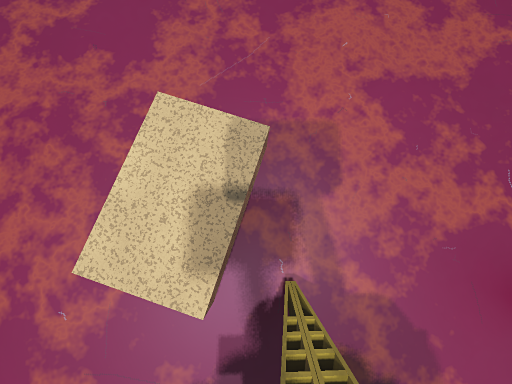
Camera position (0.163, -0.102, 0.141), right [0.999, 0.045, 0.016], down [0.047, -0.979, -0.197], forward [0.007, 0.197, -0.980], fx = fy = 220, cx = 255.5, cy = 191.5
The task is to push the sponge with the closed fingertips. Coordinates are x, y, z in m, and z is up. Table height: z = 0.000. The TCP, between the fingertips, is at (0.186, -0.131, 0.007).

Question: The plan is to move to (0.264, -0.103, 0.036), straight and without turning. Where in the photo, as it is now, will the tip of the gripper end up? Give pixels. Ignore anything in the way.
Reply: (464, 248)

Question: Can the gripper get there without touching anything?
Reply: Yes
